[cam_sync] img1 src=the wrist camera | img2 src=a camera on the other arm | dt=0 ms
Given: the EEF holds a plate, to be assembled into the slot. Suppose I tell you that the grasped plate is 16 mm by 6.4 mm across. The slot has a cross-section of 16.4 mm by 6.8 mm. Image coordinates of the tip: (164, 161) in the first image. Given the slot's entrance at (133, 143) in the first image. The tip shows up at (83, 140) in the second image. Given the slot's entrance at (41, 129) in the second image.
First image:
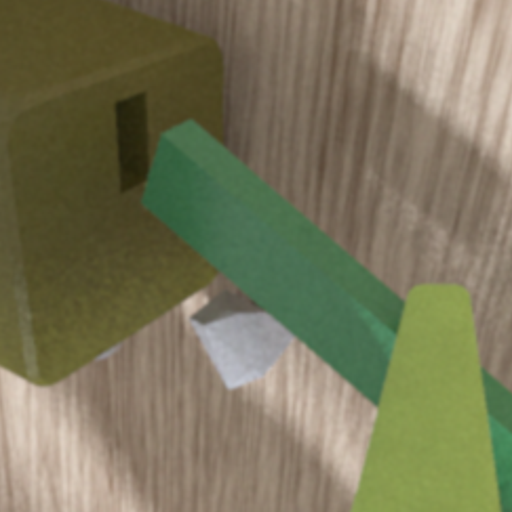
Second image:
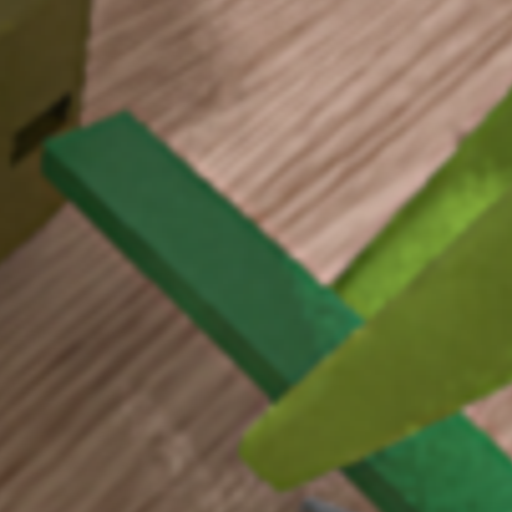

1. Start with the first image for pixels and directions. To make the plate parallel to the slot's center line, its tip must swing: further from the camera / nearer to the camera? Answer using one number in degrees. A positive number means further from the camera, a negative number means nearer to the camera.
+13

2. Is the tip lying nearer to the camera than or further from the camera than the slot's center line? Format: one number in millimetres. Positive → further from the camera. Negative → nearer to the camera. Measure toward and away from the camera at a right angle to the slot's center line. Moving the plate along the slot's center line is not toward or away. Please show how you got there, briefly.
The first image: tip at (164, 161), slot at (133, 143)
The second image: tip at (83, 140), slot at (41, 129)
Let g be the gap along the axis, d the offset away from the first image's camera, and s the offset downward in the first image
s ≈ 0.8 mm
In the first image it looks 5.4 mm out along the axis: 0.78 g + 0.63 d = 5.4
In the second image it looks -1.1 mm across the axis (down is positive): 1.0 d + 0.08 s = -1.1
Solving: g = 7.9 mm, d = -1.2 mm
Answer: -1.2

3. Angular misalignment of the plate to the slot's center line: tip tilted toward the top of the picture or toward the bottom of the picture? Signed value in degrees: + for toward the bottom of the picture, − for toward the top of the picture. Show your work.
Tip at (164, 161)
50 mm back along its center line: (400, 363)
If it were straight, that would be at (435, 272)
The difference has a component of 101.7 px toward the bottom of the picture
At about 6.66 px/mm, that's 101.7 / 6.66 = 15.3 mm
Its tail end leans asin(15.3 / 50) = 18° that way, so its tip points toward the top of the picture
Answer: -18
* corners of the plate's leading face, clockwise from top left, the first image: (160, 133), (190, 118), (168, 186), (140, 202)
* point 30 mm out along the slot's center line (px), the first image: (282, 204)
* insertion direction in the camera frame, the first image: [-0.88, -0.36, 0.31]
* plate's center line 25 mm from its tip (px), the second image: (180, 230)
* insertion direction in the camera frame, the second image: [-0.77, -0.41, 0.50]
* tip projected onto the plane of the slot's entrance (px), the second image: (42, 121)
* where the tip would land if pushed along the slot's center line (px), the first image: (126, 145)
